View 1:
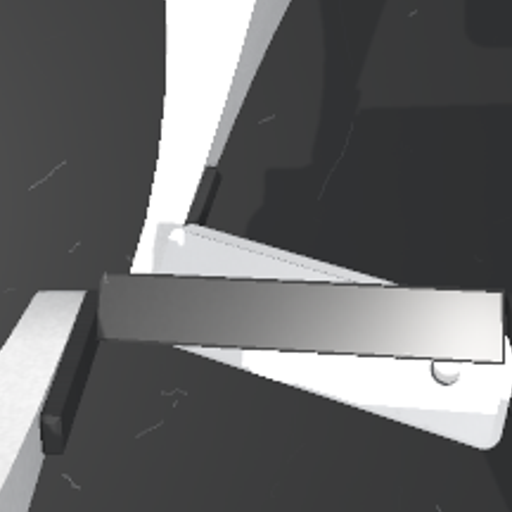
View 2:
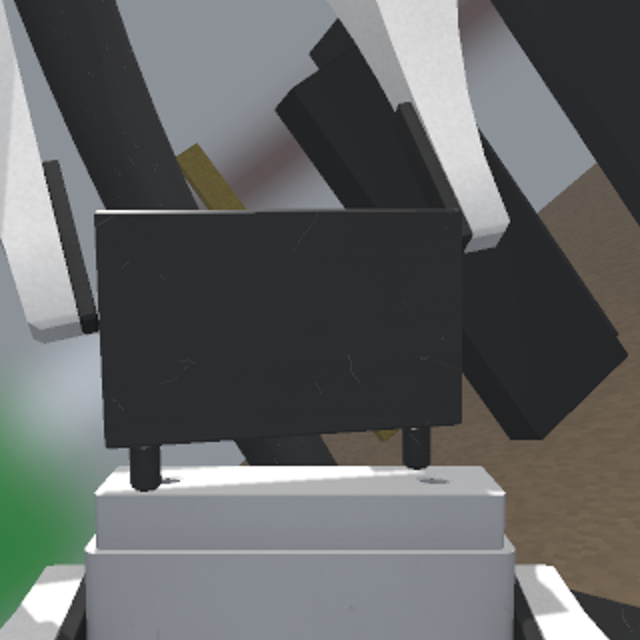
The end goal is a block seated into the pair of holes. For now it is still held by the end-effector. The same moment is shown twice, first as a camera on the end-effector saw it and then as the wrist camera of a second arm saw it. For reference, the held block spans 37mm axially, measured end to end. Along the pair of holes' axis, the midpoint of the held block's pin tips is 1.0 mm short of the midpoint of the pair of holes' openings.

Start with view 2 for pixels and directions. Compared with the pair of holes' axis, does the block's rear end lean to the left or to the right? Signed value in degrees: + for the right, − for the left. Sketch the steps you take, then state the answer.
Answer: Leading end at (286, 477)
30 mm back along its center line: (281, 260)
If it were straight, that would be at (286, 260)
The difference has a component of 4.5 px to the left
At about 7.4 px/mm, that's 4.5 / 7.4 = 0.6 mm
Its rear end leans asin(0.6 / 30) = 1° that way, so its leading end points to the right
Answer: -1

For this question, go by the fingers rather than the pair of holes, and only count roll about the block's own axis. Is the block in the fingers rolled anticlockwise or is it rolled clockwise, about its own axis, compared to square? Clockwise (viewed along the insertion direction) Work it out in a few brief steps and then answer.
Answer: Across its leading end, its midline runs from (131, 490) to (429, 466)
Square in the fingers, that would run from (131, 491) to (427, 465)
So it's rolled about 2° clockwise
Answer: Clockwise

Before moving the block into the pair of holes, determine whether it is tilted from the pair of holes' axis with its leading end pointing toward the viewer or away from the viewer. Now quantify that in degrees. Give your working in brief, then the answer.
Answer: If it were straight, the block would be seen about 76° from end-on
It's seen about 76° from end-on
Its rear end leans 76 - 76 = 0°
Answer: 0°

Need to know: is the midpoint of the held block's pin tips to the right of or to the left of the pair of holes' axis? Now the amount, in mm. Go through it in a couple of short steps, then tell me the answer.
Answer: Leading end at (286, 477), pair of holes at (300, 479)
Gap along the axis ≈ 1.0 mm
Pushed straight in, it lands at (286, 485)
Its miss has a component of 13.3 px to the left
Scale that way ≈ 7.09 px/mm
Offset = 13.3 / 7.09 = 1.9 mm
Answer: Left, 1.9 mm

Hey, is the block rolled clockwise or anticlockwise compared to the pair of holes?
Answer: Anticlockwise

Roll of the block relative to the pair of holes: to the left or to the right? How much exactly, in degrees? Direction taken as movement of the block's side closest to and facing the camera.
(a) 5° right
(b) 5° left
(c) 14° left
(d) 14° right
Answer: d

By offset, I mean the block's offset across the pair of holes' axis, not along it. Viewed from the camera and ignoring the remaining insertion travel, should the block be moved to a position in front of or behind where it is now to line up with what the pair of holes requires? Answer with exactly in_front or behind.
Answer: behind

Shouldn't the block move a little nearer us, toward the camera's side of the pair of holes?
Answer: No
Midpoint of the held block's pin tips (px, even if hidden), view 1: (336, 313)
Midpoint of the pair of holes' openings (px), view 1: (320, 330)
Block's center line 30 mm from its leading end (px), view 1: (301, 315)
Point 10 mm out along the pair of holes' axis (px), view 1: (308, 331)
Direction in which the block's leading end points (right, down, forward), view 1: [0.21, 0.24, 0.95]
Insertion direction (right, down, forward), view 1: [0.23, 0.24, 0.94]
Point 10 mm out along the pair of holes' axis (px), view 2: (300, 410)
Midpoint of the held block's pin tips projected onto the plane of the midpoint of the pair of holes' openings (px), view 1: (338, 313)

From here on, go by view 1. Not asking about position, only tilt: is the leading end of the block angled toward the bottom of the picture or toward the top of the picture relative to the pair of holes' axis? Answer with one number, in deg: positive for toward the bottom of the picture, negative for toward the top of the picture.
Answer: 0
